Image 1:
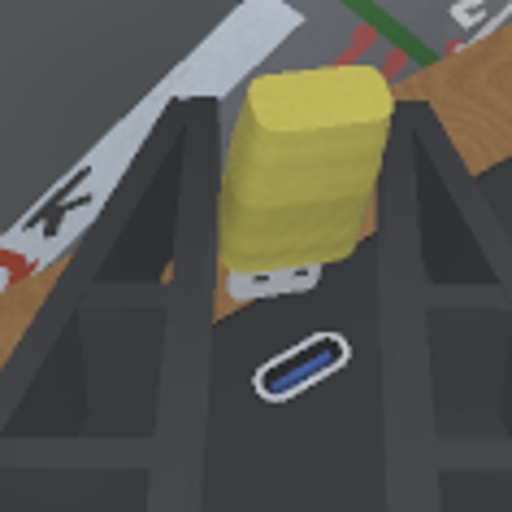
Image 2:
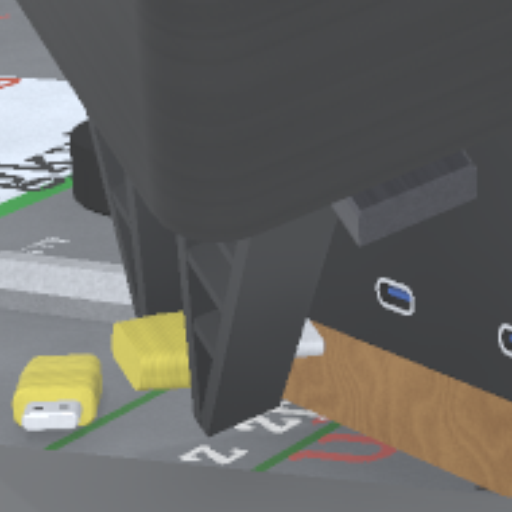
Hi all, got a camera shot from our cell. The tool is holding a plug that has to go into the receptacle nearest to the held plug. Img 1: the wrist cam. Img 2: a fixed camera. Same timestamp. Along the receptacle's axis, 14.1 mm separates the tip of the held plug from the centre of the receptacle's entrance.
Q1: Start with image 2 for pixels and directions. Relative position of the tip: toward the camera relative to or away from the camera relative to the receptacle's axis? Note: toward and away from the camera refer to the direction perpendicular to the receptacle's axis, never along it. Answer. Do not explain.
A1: Toward
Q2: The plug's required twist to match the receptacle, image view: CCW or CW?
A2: CCW
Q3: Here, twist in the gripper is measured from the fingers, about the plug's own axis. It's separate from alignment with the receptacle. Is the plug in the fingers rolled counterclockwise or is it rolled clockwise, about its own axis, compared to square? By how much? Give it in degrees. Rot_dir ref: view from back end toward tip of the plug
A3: 16° counterclockwise
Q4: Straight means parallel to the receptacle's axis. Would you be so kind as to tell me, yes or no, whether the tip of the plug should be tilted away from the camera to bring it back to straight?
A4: Yes
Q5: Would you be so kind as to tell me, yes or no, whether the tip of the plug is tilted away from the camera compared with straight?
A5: No
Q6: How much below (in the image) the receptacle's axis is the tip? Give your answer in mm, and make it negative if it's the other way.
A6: 2.9
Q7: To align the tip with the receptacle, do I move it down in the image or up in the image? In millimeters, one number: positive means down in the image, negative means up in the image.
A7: -2.9
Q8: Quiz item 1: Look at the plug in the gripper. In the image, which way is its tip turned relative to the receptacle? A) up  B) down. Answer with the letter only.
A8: B
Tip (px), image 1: [272, 284]
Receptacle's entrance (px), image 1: [302, 366]
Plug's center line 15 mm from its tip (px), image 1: [297, 185]
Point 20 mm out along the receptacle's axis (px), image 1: [310, 257]
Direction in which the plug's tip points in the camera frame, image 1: [-0.18, 0.61, 0.77]
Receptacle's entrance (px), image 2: [395, 296]
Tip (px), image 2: [313, 333]
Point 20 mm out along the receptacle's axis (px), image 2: [266, 320]
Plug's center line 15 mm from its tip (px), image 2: [208, 346]
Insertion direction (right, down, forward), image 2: [0.82, -0.15, 0.56]
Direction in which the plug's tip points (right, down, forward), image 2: [0.88, -0.10, 0.46]
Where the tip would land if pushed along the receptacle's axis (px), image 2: [404, 316]
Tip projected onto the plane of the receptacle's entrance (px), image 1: [268, 358]
